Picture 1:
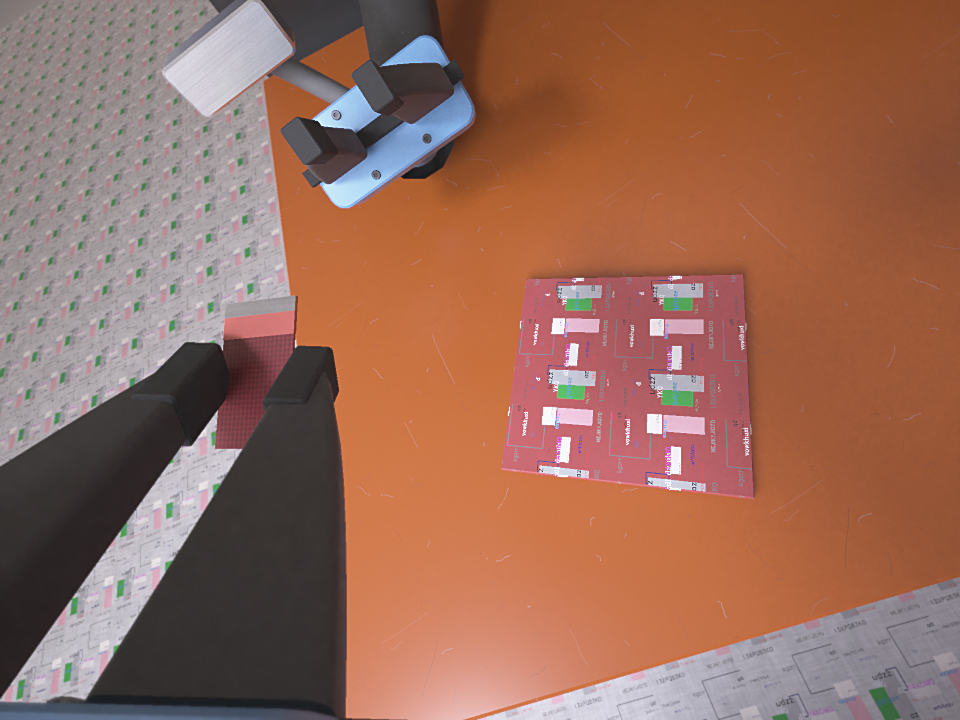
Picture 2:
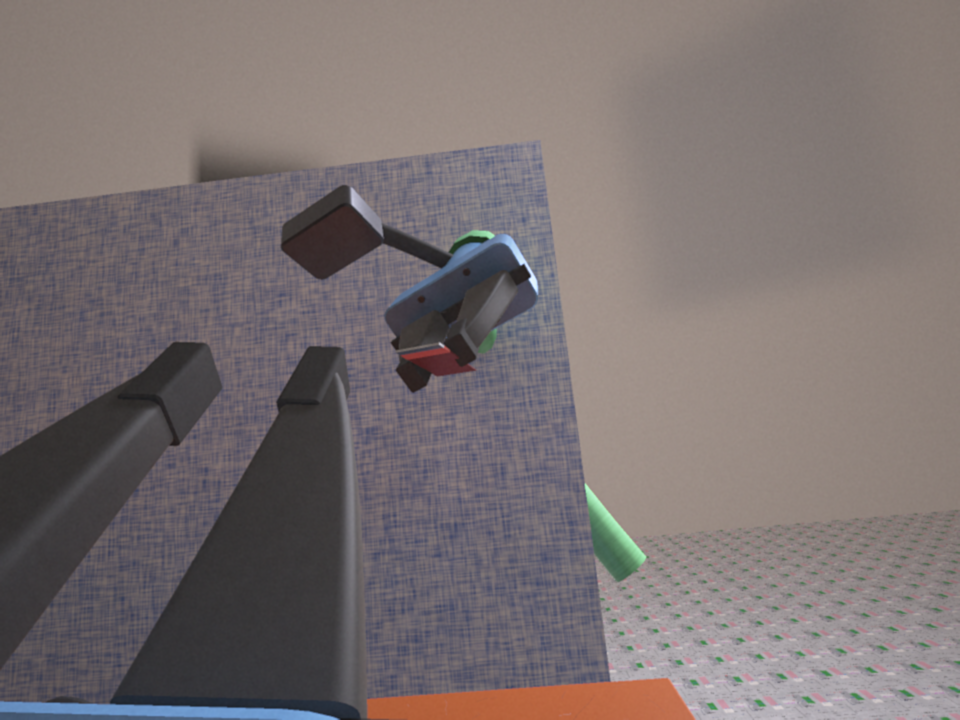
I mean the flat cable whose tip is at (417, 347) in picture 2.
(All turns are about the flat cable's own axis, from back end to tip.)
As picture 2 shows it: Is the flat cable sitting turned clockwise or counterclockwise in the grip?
Clockwise

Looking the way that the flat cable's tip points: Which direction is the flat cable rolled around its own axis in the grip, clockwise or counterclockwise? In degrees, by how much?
Counterclockwise, 18°

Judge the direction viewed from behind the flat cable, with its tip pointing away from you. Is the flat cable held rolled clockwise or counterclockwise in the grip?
Counterclockwise
